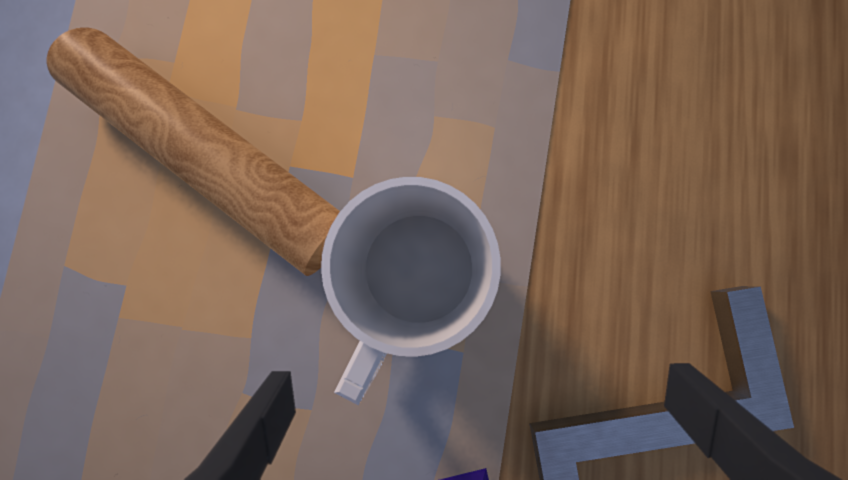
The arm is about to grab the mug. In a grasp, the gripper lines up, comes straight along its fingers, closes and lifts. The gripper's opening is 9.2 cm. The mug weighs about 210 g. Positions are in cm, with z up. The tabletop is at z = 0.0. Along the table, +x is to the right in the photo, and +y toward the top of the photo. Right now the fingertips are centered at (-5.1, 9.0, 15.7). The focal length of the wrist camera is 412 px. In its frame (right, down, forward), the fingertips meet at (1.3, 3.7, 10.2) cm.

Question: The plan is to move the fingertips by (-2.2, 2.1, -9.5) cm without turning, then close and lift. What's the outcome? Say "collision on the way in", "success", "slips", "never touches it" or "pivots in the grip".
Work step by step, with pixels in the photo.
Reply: Open fingertips: (315, 292) and (506, 287)
Their height above the table: 6.2 cm
Way in: clear.
The fingers overlap it by 3.5 cm from their tips.
Width at the pads: 7.1 cm
Once gripped, the pads press on it about 10° from head-on.
Weight: about 210 g
Center of mass: (410, 278)
The pads can hold that.
Answer: success

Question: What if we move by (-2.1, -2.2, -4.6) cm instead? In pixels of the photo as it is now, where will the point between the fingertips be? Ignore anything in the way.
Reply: (407, 415)

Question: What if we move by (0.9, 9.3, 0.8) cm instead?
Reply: (514, 12)

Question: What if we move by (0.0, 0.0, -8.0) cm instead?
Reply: (459, 339)

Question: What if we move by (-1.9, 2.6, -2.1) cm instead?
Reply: (407, 280)

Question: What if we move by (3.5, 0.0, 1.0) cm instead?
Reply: (639, 401)

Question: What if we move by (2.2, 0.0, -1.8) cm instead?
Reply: (546, 371)

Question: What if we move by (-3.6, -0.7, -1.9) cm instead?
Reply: (347, 396)
